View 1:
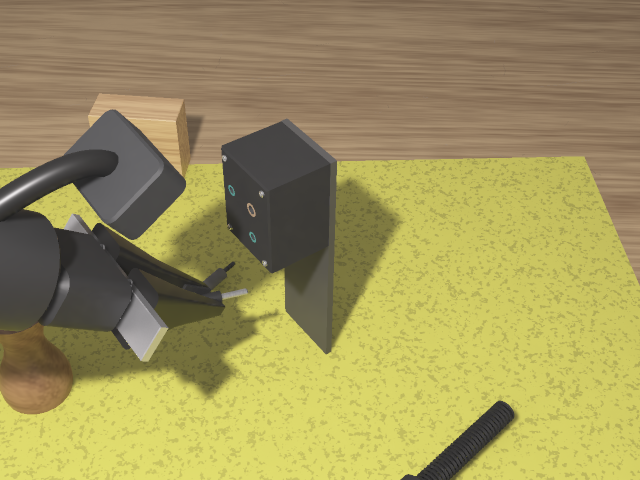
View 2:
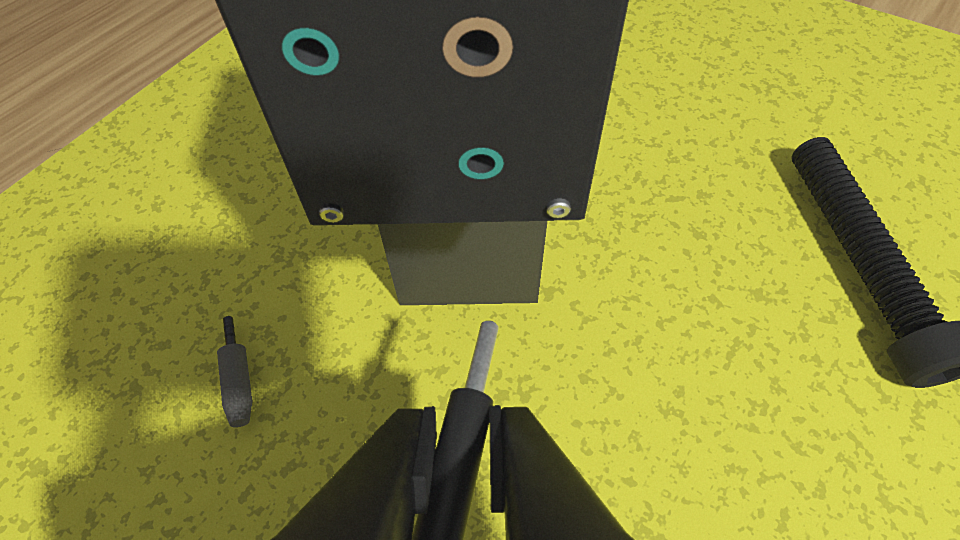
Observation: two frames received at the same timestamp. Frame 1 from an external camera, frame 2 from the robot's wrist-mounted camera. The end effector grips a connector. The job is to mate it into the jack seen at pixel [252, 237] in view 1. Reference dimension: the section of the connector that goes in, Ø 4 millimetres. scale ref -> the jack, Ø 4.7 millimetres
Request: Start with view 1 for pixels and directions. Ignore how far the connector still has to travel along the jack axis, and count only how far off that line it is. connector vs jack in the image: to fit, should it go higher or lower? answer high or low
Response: high

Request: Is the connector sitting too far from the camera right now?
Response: Yes

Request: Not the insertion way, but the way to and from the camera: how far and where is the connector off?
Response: 31.6 mm too far from the camera

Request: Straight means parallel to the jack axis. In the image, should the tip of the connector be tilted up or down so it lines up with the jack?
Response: up

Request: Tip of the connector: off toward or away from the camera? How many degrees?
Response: Toward, 4.5°

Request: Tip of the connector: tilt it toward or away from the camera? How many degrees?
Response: Away, 4.5°
